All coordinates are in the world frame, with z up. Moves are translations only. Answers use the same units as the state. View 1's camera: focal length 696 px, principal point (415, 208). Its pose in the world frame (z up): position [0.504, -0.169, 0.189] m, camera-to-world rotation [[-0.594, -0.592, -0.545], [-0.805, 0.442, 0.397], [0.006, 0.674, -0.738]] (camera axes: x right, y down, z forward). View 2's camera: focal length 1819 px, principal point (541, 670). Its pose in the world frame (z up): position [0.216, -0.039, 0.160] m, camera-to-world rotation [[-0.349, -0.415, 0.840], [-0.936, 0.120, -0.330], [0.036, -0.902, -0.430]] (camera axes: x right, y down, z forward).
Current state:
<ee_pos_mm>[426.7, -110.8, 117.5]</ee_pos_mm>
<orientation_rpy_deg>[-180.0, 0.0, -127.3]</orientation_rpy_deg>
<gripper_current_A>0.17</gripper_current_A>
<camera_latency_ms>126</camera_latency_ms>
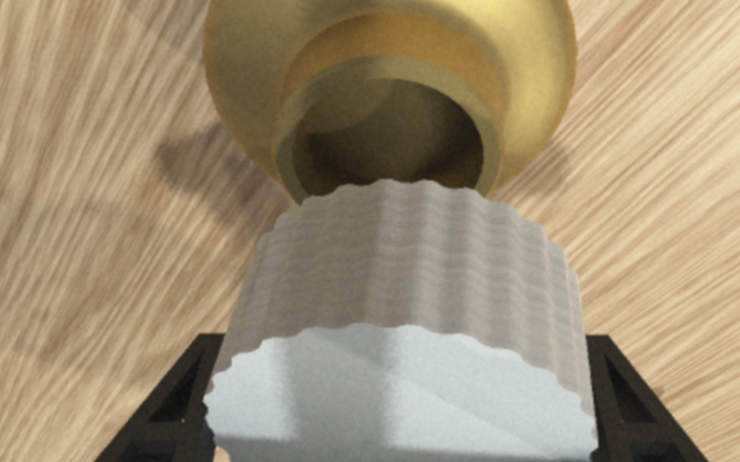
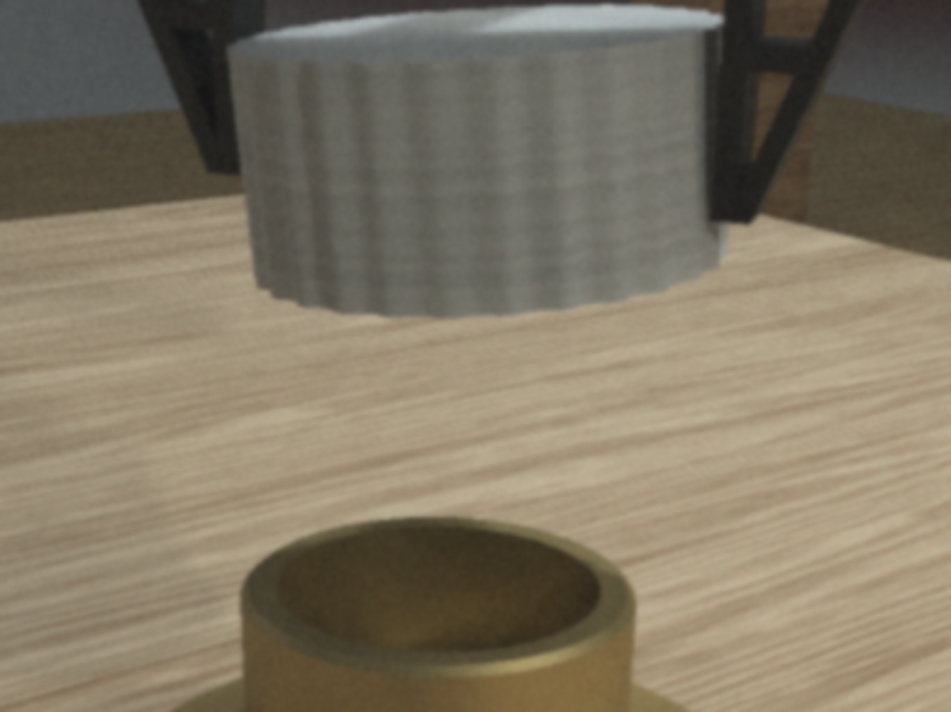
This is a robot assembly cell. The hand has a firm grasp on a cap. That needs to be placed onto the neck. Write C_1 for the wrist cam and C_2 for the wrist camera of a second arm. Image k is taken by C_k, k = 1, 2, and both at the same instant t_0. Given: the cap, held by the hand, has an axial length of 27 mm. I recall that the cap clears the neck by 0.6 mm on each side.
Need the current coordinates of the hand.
[426.7, -110.8, 117.5]
